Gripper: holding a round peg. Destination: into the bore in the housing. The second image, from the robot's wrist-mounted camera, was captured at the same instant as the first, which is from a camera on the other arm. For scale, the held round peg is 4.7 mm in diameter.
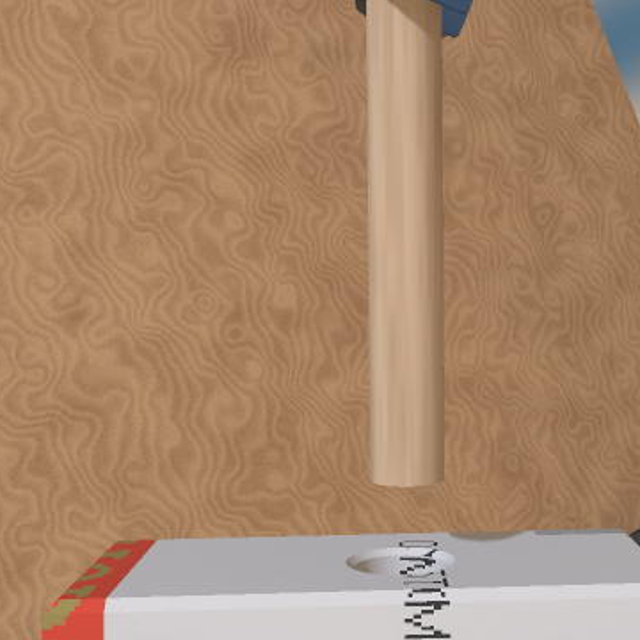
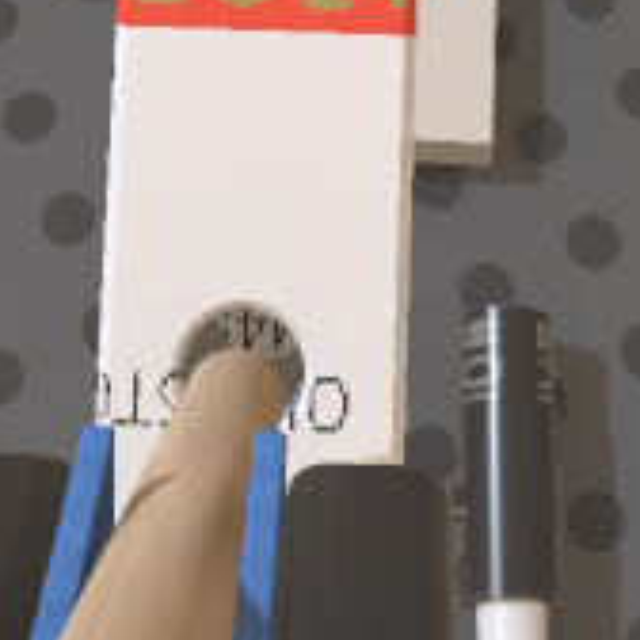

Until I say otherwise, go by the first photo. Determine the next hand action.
It's lined up and straight, so slide it straight in.

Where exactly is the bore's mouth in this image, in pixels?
[400, 560]

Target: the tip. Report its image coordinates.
[407, 479]

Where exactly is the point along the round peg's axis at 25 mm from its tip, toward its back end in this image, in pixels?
[404, 81]

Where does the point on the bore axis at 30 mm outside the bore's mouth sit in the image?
[396, 84]

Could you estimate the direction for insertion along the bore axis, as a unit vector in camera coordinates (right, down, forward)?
[0.01, 1.00, 0.05]

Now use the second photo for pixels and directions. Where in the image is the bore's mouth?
[242, 374]

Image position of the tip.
[234, 401]

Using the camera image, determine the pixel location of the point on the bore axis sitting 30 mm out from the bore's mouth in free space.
[198, 498]

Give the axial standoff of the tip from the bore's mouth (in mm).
5.2 mm

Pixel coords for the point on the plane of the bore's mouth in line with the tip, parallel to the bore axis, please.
[240, 384]

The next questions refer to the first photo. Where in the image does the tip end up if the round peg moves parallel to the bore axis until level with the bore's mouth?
[408, 560]
